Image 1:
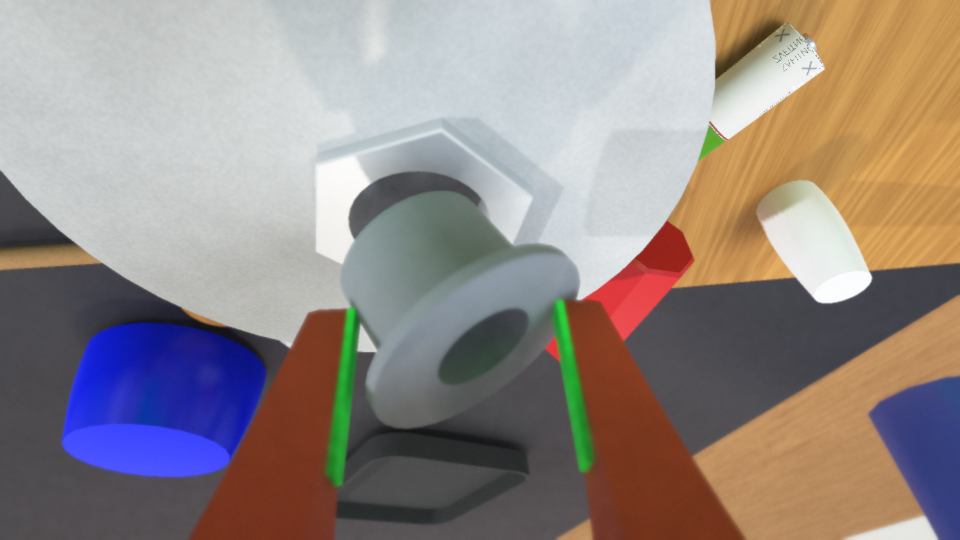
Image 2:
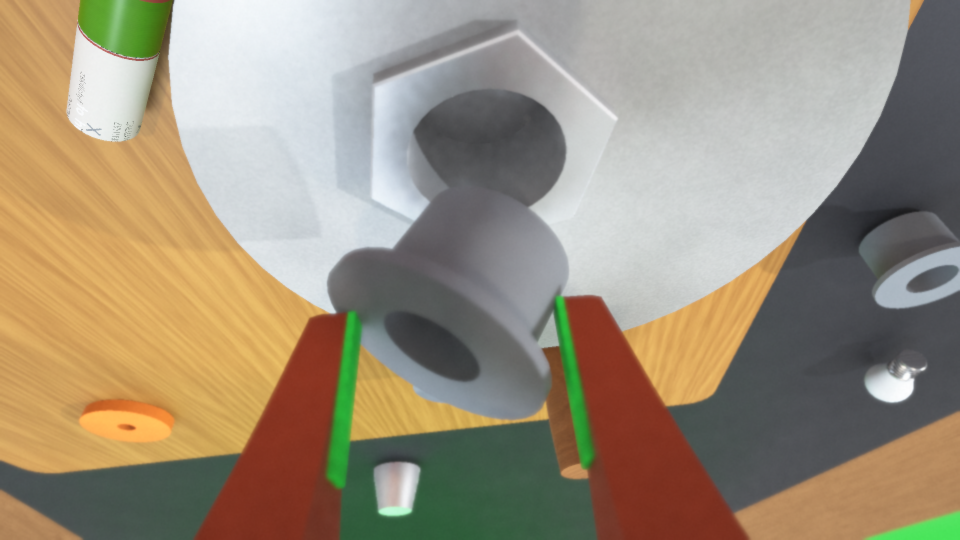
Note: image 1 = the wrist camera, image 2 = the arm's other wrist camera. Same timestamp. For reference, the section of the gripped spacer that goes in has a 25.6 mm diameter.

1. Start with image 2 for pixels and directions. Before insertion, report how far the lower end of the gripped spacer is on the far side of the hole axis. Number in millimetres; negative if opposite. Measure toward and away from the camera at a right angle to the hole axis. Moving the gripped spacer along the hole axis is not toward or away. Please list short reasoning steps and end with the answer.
Image 2: leading end at (494, 249), hole at (487, 161)
Image 1: leading end at (415, 256), hole at (420, 226)
Let g be the gap along the axis, d the offset away from image 2's camera, and s the offset to the right in image 2
s ≈ -0.3 mm
In image 2 it looks 14.0 mm out along the axis: 0.62 g + 0.78 d = 14.0
In image 1 it looks 4.9 mm out along the axis: 0.71 g - 0.7 d + 0.1 s = 4.9
Solving: g = 13.8 mm, d = 7.0 mm
So: +7.0

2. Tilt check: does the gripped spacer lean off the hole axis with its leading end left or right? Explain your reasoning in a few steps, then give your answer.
Leading end at (494, 249)
20 mm back along its center line: (432, 346)
If it were straight, that would be at (505, 358)
The difference has a component of 72.4 px left
At about 7.19 px/mm, that's 72.4 / 7.19 = 10.1 mm
Its rear end leans asin(10.1 / 20) = 30° that way, so its leading end points right
So: Right
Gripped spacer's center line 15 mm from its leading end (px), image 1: (464, 321)
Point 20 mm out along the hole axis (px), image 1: (418, 313)
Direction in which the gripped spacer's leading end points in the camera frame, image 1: [-0.56, -0.65, 0.51]
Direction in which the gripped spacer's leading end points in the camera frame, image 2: [0.45, -0.70, 0.55]
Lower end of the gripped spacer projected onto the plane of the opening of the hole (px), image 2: (488, 193)
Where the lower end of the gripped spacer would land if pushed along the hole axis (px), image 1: (417, 199)

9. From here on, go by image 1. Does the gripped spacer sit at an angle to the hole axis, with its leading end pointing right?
No

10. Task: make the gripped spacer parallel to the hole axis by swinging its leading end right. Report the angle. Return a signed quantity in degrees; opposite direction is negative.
+30

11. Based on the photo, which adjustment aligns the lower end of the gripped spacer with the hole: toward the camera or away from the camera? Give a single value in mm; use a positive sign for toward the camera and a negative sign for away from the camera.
-7.0

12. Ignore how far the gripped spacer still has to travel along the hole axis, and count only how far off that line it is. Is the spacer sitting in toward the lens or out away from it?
in
